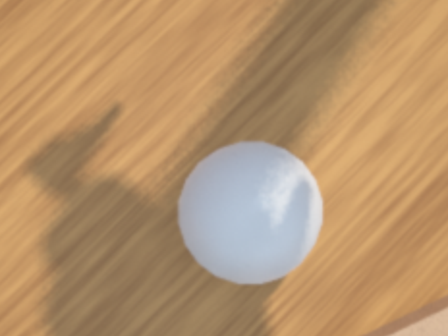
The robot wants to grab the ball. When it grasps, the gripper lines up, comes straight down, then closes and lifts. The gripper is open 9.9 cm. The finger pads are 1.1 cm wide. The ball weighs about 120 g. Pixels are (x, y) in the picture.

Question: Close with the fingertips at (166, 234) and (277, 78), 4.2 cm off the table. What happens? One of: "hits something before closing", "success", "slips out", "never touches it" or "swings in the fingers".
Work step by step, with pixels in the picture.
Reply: Way in: clear.
The fingers overlap it by 2.3 cm from their tips.
They meet a corner or a slope.
That's too steep for friction to hold.
Answer: slips out
